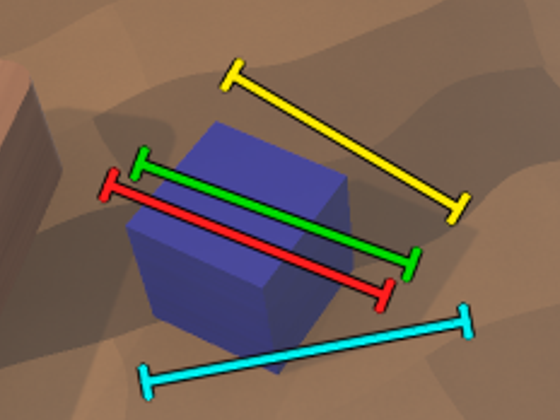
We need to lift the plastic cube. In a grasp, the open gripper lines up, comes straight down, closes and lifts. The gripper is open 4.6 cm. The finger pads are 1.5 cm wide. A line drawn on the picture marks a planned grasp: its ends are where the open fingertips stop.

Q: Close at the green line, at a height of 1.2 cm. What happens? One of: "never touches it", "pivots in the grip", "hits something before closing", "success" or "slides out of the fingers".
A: success
